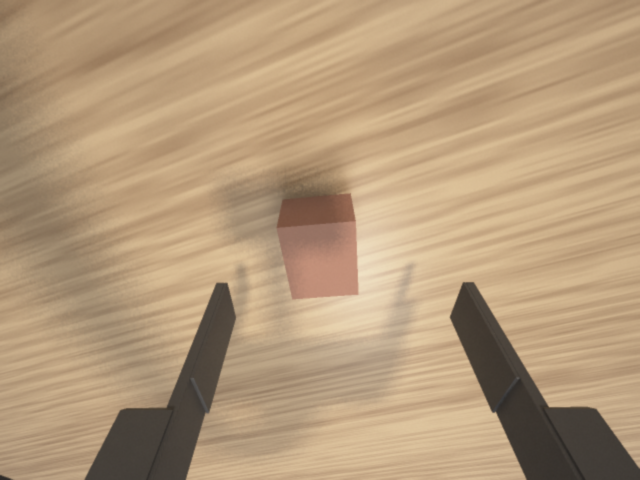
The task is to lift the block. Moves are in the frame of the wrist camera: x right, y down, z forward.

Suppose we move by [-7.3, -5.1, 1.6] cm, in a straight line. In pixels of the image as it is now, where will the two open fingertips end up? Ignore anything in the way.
[84, 184] and [282, 184]

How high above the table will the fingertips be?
0.8 cm

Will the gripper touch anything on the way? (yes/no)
yes
